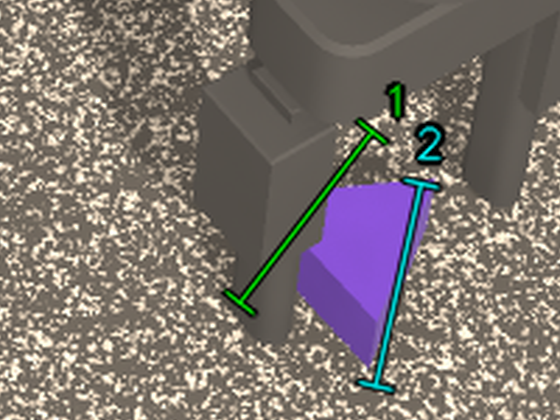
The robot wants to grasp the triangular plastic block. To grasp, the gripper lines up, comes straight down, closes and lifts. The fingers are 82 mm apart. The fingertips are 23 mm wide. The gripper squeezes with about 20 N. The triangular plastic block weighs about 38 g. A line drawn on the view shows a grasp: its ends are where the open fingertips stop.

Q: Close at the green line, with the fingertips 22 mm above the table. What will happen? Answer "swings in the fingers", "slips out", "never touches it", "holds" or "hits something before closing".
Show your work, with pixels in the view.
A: Open fingertips: [239, 302] and [372, 132]
Way in: clear.
The fingers overlap it by 6 mm from their tips.
They meet a corner or a slope.
That's too steep for friction to hold.
Answer: slips out
